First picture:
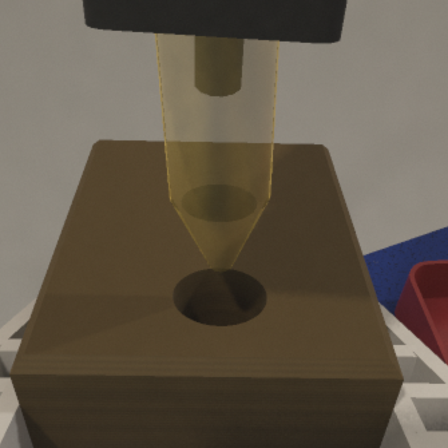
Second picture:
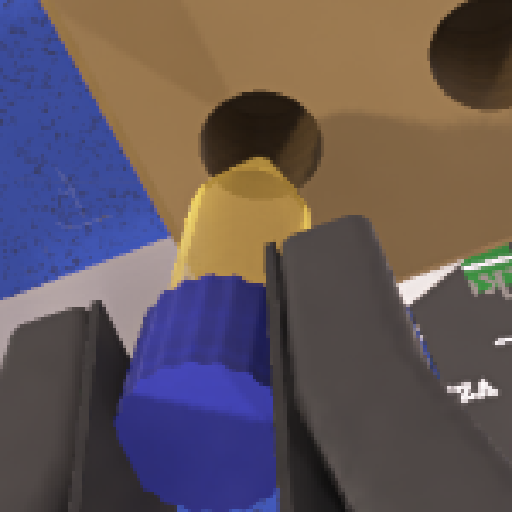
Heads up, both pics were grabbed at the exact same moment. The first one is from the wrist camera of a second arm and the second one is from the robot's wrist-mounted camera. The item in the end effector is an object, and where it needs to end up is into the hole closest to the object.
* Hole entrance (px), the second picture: (260, 146)
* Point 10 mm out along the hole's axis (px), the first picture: (221, 230)
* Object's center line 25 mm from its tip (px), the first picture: (217, 60)
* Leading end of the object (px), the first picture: (221, 264)
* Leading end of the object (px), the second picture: (259, 170)
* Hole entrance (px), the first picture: (219, 295)
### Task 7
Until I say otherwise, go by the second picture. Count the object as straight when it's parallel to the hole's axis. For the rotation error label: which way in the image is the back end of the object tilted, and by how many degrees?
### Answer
Left, 5°
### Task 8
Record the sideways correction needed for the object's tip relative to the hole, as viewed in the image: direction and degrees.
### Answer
Left, 5°
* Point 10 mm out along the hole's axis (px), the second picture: (259, 194)
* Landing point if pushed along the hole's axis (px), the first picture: (220, 295)
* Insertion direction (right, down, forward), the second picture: [0.05, -0.45, 0.89]
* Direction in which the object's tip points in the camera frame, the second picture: [0.13, -0.44, 0.89]
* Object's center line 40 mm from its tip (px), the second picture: (212, 406)
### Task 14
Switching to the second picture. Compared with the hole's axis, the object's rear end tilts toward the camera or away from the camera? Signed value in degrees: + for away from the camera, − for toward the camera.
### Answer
0
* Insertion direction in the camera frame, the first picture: [-0.02, 0.72, 0.69]
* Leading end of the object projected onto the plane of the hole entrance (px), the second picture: (260, 146)
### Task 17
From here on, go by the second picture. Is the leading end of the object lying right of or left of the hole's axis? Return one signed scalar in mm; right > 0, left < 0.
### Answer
0
